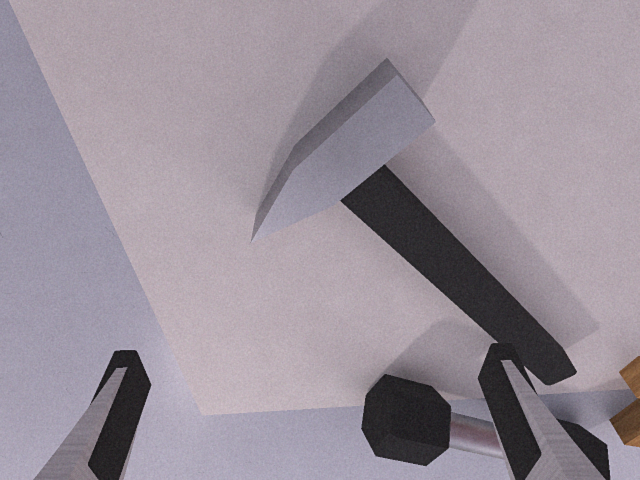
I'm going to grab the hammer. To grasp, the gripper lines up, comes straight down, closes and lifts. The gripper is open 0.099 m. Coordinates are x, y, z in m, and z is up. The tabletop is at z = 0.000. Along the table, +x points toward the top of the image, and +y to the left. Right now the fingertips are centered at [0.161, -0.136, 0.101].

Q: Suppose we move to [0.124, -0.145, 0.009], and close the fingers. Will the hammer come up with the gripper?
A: No
